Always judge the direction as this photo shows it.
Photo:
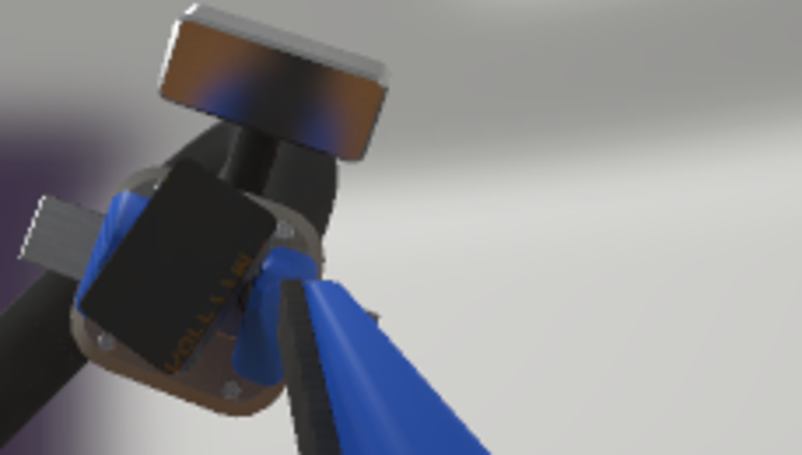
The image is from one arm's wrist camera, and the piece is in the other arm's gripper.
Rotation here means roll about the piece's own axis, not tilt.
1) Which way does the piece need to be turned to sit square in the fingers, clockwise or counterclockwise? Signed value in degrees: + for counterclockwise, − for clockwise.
+15
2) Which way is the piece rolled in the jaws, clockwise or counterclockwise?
Clockwise
